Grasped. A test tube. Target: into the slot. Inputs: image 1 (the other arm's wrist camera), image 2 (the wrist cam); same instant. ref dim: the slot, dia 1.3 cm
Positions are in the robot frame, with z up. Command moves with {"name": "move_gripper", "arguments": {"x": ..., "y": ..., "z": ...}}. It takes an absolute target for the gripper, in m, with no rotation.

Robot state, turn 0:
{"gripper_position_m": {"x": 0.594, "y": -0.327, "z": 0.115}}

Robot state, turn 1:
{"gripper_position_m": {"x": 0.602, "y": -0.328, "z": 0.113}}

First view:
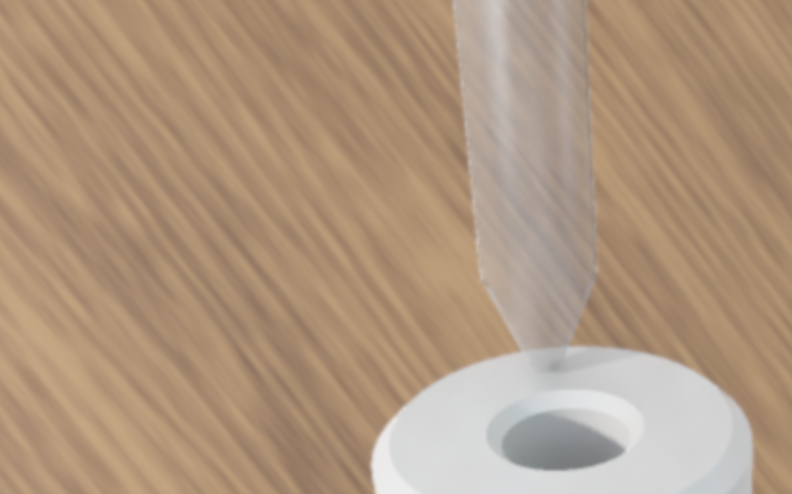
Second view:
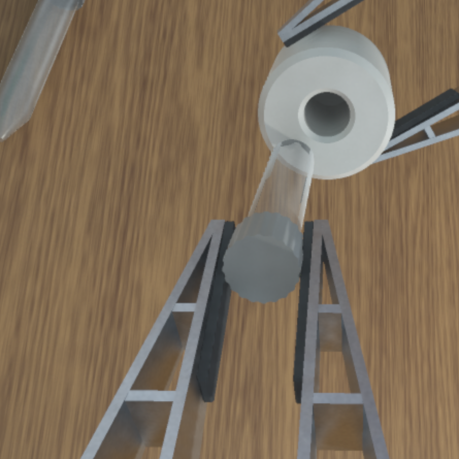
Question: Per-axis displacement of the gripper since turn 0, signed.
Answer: {"x": 0.008, "y": -0.001, "z": -0.002}
